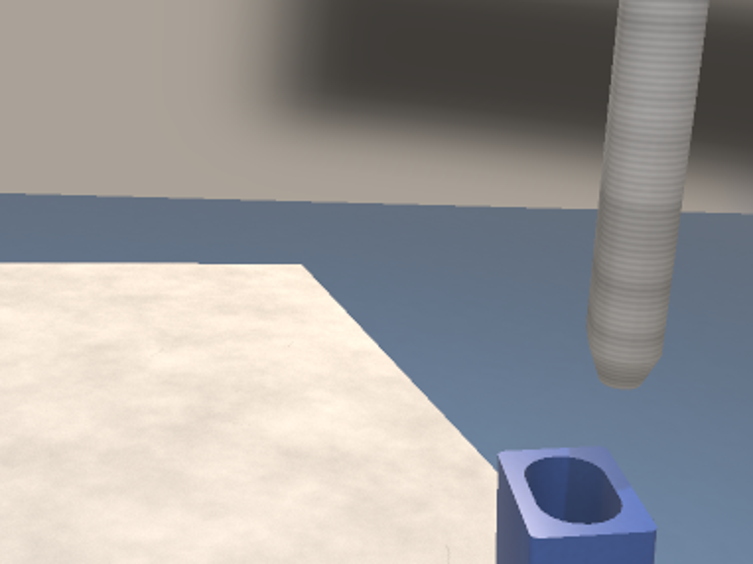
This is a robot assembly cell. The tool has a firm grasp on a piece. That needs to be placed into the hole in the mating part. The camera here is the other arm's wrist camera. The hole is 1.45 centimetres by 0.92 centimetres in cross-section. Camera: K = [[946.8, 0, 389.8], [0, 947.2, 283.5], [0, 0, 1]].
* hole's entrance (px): (571, 488)
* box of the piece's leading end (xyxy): [596, 358, 641, 389]
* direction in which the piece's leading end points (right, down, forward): [-0.02, 0.94, 0.34]
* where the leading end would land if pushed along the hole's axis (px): (611, 491)
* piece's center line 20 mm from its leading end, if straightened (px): (630, 185)
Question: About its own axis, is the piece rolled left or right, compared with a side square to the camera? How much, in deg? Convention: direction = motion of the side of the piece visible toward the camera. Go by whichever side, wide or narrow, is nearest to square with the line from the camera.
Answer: 8° right
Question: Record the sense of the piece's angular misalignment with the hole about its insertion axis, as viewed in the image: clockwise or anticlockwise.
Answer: clockwise
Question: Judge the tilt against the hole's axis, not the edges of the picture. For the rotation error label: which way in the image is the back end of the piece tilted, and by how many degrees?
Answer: Right, 3°
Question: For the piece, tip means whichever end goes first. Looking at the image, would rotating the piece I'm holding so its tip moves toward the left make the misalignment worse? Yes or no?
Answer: Yes
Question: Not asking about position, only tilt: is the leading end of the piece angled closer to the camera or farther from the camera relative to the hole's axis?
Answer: farther
